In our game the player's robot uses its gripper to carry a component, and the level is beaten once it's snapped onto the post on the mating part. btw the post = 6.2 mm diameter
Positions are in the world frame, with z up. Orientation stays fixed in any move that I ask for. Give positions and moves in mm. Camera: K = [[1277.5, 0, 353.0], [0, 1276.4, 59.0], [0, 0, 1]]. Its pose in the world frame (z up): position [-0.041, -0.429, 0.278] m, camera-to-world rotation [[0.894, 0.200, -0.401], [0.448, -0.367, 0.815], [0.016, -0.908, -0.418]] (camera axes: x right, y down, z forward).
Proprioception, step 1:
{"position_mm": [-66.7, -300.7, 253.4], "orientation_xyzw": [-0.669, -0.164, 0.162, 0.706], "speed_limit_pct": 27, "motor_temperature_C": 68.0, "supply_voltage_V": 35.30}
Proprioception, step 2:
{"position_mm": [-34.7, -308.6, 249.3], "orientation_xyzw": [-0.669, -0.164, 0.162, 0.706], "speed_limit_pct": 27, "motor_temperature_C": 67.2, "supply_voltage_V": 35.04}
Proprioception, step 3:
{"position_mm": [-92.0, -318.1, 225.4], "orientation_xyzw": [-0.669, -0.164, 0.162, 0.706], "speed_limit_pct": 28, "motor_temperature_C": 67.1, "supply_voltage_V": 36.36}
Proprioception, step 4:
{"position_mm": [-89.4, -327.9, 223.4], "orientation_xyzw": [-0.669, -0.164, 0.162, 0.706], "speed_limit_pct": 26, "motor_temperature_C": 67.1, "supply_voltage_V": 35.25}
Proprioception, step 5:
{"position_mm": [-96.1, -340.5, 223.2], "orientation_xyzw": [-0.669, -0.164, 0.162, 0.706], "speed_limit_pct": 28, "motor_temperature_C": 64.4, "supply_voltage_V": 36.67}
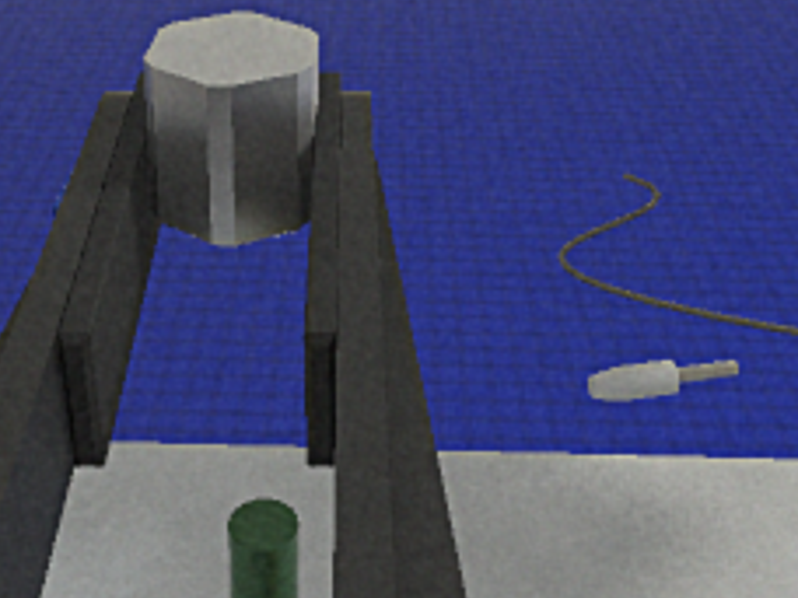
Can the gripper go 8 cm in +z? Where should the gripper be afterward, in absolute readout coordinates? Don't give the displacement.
[-96.1, -340.5, 303.2]

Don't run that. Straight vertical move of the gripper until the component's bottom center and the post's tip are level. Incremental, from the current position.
[0.0, 0.0, -26.3]
